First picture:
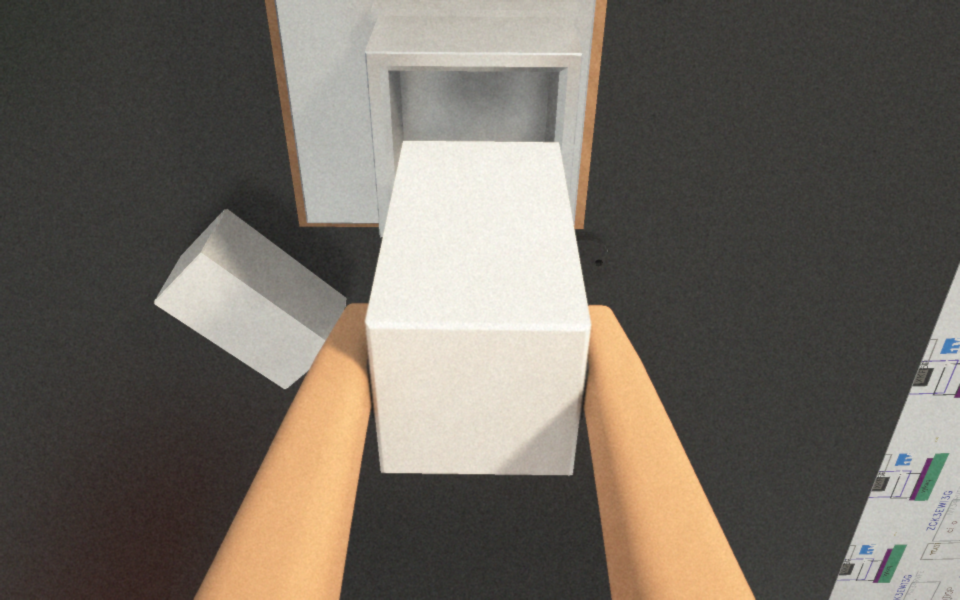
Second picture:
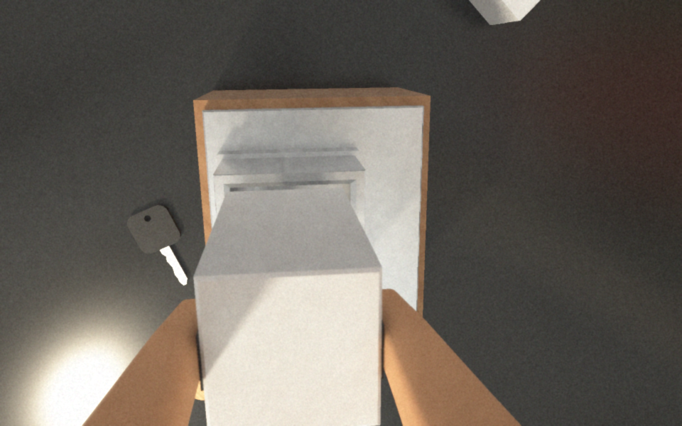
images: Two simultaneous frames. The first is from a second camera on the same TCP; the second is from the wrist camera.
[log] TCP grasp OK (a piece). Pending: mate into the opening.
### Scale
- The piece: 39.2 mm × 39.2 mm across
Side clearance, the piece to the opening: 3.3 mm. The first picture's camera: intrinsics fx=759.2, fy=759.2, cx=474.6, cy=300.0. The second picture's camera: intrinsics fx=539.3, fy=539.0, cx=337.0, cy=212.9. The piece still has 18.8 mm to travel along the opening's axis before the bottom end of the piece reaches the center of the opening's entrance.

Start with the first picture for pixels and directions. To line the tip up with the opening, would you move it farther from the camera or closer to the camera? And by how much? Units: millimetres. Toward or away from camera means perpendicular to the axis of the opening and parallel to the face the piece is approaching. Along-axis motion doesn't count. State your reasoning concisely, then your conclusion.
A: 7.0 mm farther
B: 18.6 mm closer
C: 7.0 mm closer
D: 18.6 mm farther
The first picture: tip at x=480, y=208, opening at x=473, y=153
The second picture: tip at x=287, y=243, opening at x=292, y=244
Let g be the gap along the axis, d the offset away from the first picture's camera, and s the offset to the right in the first picture
s ≈ 2.2 mm
In the first picture it looks 14.4 mm out along the axis: 0.43 g + 0.9 d - 0.01 s = 14.4
In the second picture it looks -0.4 mm out along the axis: 0.33 g - 0.94 d - 0.03 s = -0.4
Solving: g = 18.9 mm, d = 7.0 mm
So: C

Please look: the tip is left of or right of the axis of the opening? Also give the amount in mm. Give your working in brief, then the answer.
Tip at x=480, y=208, opening at x=473, y=153
Gap along the axis ≈ 18.8 mm
Pushed straight in, it lands at x=480, y=175
Its miss has a component of 7.5 px right
Scale that way ≈ 3.5 px/mm
Offset = 7.5 / 3.5 = 2.1 mm
So: 2.1 mm right

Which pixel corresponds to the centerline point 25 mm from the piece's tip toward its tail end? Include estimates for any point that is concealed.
x=479, y=259

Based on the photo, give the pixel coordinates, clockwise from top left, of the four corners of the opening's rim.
x=387, y=73, x=560, y=74, x=549, y=223, x=397, y=222

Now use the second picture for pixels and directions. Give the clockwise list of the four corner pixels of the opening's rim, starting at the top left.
x=229, y=188, x=351, y=184, x=351, y=295, x=237, y=301

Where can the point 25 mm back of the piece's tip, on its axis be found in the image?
x=288, y=270

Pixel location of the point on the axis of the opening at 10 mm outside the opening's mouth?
x=293, y=253

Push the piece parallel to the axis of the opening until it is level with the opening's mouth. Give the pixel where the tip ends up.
x=286, y=227
